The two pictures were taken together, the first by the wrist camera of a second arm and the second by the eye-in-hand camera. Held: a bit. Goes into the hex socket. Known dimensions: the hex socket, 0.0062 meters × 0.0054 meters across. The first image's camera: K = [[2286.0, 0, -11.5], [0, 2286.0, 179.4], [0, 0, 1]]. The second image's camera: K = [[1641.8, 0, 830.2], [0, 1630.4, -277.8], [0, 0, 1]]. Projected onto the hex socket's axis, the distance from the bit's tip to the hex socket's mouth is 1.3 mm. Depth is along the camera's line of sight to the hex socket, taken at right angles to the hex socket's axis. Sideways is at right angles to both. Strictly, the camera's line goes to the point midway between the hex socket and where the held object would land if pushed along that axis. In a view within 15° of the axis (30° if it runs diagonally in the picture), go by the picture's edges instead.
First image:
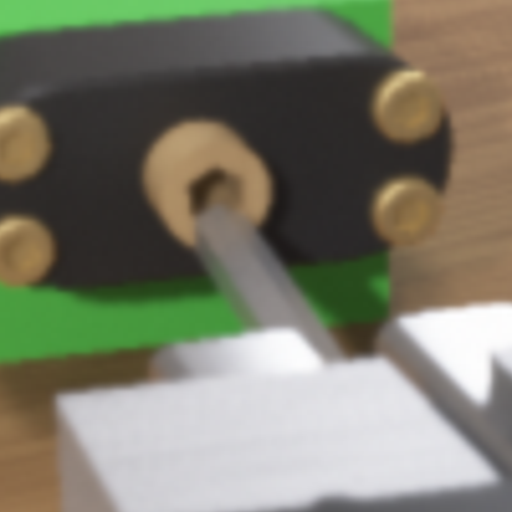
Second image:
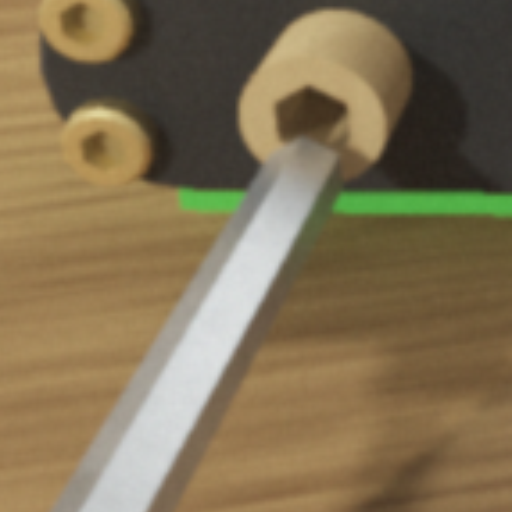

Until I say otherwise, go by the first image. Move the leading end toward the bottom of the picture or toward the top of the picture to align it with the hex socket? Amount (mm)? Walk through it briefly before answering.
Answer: Leading end at [218, 230], hex socket at [215, 196]
Gap along the axis ≈ 1.3 mm
Pushed straight in, it lands at [215, 225]
Its miss has a component of 29.4 px toward the bottom of the picture
Scale that way ≈ 9.96 px/mm
Offset = 29.4 / 9.96 = 3.0 mm
So: up, 3.0 mm
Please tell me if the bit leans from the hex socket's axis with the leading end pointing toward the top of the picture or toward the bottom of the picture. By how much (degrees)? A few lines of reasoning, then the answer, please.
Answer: Leading end at [218, 230]
20 mm back along its center line: [275, 315]
If it were straight, that would be at [279, 306]
The difference has a component of 9.0 px toward the bottom of the picture
At about 10.78 px/mm, that's 9.0 / 10.78 = 0.8 mm
Its rear end leans asin(0.8 / 20) = 2° that way, so its leading end points toward the top of the picture
So: up, 2°
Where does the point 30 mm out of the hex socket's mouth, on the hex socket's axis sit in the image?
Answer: [310, 311]
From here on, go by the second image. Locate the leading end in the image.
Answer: [309, 167]
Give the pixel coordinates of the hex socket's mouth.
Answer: [312, 122]
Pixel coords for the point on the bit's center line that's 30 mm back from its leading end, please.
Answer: [121, 497]
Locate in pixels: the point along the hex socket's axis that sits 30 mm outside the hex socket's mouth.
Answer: [132, 418]
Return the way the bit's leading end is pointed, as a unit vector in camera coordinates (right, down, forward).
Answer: [0.04, -0.35, 0.94]
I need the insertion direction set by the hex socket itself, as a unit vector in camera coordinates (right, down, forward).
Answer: [0.03, -0.31, 0.95]
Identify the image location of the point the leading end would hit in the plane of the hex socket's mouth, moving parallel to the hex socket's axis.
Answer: [314, 157]
